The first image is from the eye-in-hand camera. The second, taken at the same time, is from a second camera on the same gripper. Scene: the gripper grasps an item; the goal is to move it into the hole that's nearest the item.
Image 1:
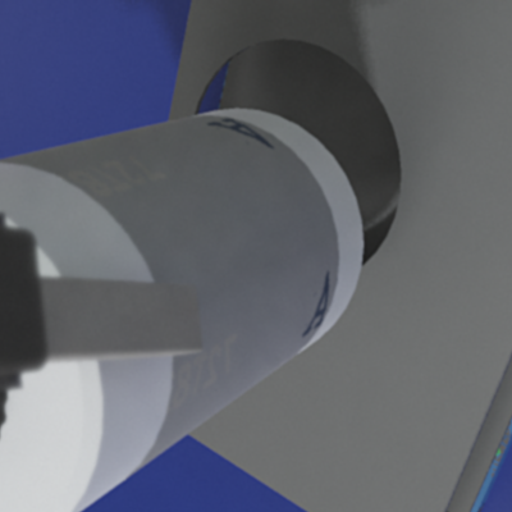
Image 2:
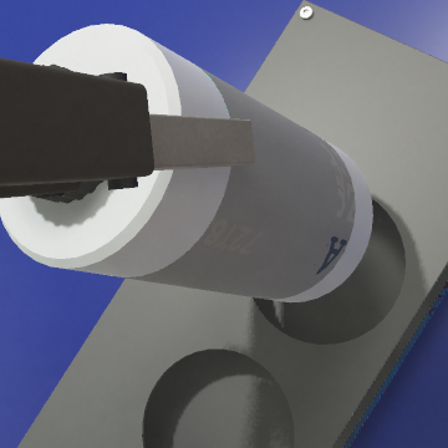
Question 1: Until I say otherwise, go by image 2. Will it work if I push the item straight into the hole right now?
Not yet. Swing the item's back end 12° to the right, pivoting on its leading end. Move the item 2.9 mm to the right and 11.2 mm toward the bottom of the picture. Then push it straight in.
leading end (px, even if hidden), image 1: (243, 236)
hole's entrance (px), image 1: (288, 167)
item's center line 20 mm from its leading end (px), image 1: (206, 253)
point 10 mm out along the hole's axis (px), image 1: (266, 175)
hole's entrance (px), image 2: (322, 262)
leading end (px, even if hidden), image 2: (295, 219)
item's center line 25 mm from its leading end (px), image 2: (262, 207)
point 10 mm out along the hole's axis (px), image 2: (316, 258)
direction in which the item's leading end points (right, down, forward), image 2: [0.56, 0.21, 0.80]
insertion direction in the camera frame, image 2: [0.37, 0.26, 0.89]
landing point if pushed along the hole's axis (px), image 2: (313, 234)
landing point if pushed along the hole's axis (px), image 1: (309, 207)
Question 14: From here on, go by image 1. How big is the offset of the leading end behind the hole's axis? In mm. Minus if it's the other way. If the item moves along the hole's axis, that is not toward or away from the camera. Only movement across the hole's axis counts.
-1.5
